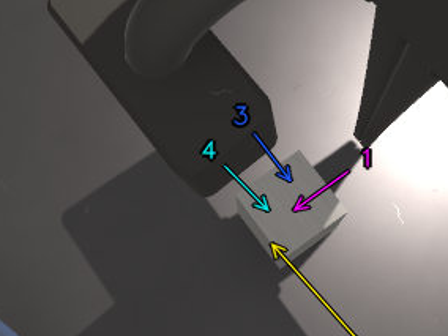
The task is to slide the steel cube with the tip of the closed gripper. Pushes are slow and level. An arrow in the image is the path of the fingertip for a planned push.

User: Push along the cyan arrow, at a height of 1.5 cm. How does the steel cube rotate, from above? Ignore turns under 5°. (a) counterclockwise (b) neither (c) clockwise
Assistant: a
